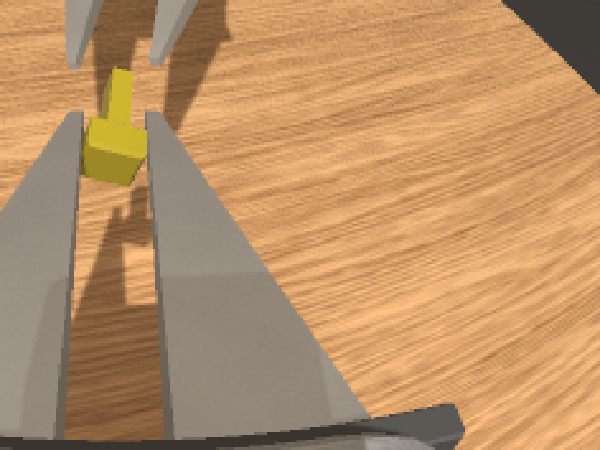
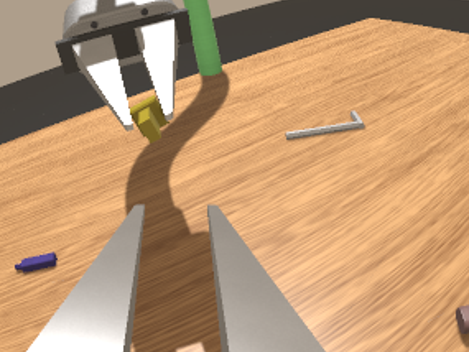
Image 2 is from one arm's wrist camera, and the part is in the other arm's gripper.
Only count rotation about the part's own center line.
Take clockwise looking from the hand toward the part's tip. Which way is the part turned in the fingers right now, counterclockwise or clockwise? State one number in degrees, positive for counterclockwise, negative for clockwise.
-16.1
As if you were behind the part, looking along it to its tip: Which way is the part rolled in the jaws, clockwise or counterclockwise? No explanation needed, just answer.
clockwise
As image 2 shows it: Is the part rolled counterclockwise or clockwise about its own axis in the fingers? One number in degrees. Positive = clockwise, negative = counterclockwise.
-16.1
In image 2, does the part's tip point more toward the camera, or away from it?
toward
